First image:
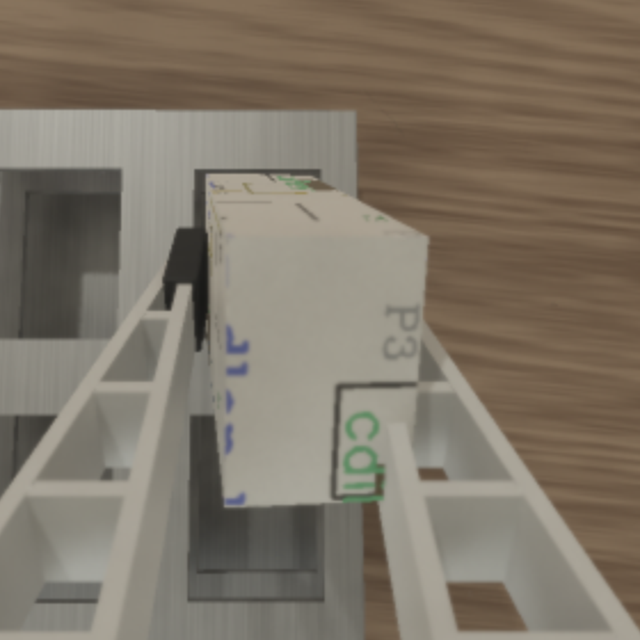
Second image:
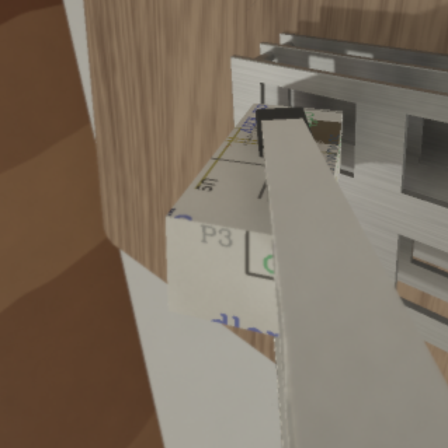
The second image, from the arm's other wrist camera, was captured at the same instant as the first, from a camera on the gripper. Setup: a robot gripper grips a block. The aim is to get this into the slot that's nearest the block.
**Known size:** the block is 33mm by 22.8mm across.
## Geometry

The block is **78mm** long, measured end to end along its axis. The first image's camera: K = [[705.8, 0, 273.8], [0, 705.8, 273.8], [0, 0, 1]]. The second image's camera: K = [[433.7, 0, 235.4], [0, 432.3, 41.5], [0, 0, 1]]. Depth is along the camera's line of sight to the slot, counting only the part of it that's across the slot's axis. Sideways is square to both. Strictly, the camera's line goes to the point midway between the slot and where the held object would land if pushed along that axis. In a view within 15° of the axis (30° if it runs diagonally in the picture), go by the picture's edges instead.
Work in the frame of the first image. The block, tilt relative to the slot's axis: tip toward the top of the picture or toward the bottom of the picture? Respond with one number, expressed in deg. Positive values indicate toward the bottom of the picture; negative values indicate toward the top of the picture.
-20.6

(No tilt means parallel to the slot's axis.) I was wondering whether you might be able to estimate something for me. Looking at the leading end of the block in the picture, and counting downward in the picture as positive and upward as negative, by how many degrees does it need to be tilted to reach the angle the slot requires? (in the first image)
+20.6°

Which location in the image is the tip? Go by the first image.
(256, 248)

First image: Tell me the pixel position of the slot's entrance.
(257, 253)

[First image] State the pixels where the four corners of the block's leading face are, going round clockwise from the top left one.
(205, 173), (309, 175), (304, 318), (204, 319)

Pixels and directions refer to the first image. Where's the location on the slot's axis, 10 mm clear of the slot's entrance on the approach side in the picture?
(257, 245)

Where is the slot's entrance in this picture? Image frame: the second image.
(304, 128)

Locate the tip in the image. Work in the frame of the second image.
(296, 136)

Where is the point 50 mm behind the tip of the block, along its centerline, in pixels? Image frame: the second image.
(268, 207)

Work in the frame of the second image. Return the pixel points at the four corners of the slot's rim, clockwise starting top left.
(260, 82), (356, 103), (353, 178), (262, 148)

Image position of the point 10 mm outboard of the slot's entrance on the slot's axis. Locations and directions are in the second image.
(292, 138)

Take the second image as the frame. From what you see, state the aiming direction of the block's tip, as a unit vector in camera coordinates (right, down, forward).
[0.28, -0.17, 0.95]

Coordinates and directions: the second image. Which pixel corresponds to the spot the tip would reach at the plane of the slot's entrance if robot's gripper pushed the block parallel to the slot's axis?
(305, 128)

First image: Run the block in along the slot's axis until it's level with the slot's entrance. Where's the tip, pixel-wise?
(256, 253)

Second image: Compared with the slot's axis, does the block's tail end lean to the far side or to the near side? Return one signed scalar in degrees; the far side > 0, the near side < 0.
-18.9

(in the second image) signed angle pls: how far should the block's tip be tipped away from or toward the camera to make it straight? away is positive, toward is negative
-18.9°
